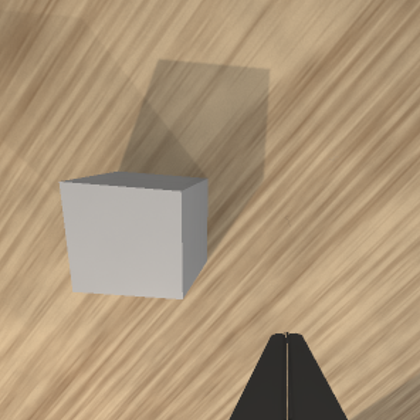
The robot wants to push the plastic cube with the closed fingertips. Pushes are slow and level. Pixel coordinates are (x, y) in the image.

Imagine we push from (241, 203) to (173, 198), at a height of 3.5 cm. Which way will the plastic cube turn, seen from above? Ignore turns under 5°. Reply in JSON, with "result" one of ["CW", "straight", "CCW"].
{"result": "CCW"}
